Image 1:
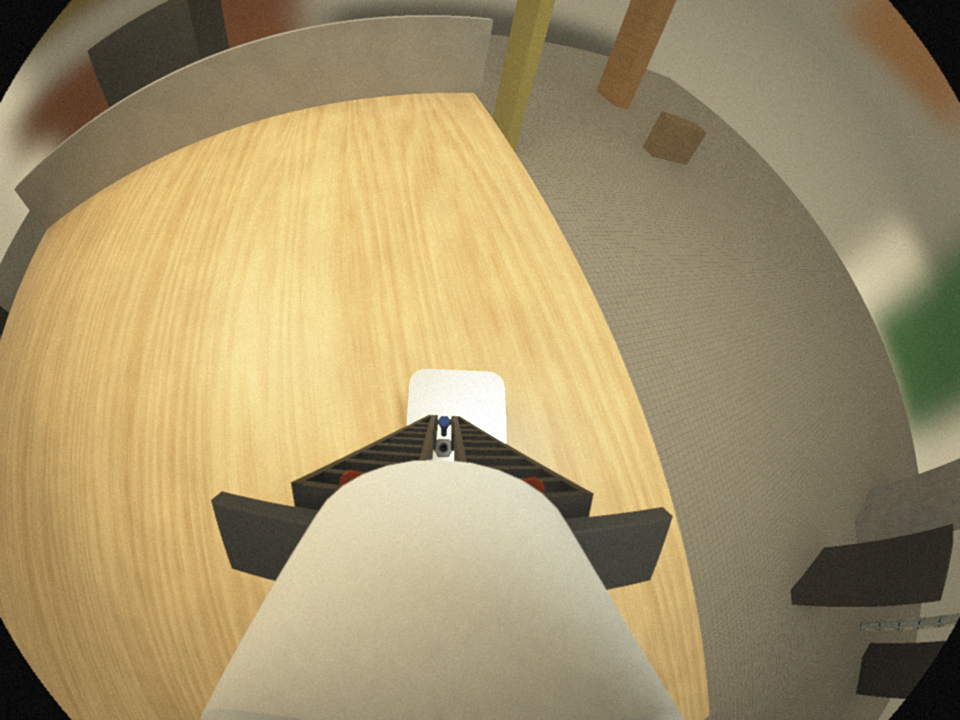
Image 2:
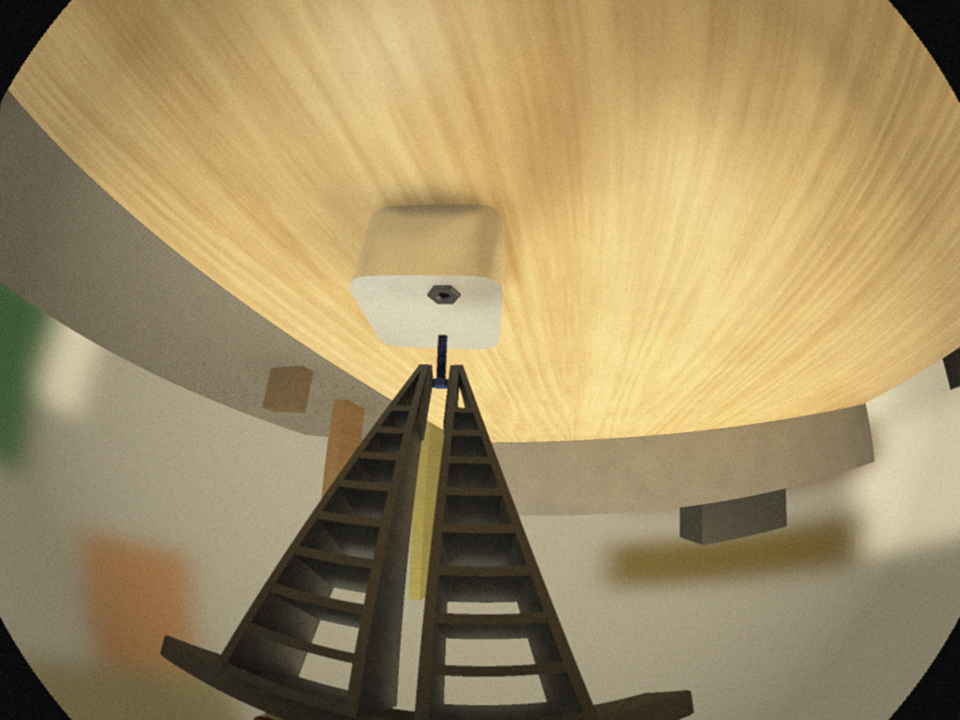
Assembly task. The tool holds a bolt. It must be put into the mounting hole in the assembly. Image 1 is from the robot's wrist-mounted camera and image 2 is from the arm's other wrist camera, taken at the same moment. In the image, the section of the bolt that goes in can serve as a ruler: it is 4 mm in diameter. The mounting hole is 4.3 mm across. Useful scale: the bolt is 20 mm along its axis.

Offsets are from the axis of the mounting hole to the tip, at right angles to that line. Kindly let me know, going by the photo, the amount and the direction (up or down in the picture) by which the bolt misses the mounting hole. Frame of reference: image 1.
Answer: Up, 5 mm
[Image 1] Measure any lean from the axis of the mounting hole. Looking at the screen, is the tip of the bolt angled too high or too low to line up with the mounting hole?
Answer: Too low
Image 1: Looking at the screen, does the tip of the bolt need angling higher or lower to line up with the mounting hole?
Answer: Higher
